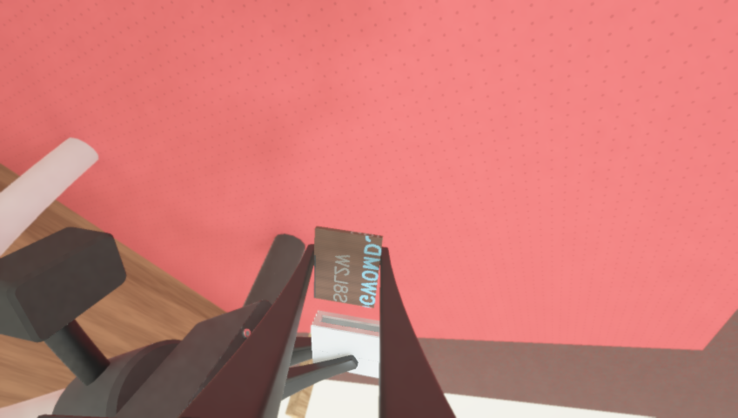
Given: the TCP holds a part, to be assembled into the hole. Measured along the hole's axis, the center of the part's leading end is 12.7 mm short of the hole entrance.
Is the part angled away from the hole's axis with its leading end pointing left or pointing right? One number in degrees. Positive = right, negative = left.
-2

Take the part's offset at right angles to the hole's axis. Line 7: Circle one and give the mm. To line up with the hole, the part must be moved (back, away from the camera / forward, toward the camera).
Back, away from the camera, 1 mm

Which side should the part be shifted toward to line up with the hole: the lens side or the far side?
the far side

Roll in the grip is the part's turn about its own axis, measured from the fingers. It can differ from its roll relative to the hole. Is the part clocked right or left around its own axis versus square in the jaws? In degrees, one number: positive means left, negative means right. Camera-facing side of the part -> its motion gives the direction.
6

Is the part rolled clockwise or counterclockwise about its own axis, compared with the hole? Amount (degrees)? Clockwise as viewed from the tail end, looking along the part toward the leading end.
2° counterclockwise

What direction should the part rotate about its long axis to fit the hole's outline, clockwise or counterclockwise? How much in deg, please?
2° clockwise

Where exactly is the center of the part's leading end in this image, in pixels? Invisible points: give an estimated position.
x=344, y=301

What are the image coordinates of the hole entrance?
x=350, y=323

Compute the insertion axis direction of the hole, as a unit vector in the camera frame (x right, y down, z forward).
[-0.04, 0.90, 0.44]

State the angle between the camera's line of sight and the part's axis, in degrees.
47

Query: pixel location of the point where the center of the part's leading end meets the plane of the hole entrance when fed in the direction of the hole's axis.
x=343, y=325

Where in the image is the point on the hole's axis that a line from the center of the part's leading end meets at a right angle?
x=350, y=299
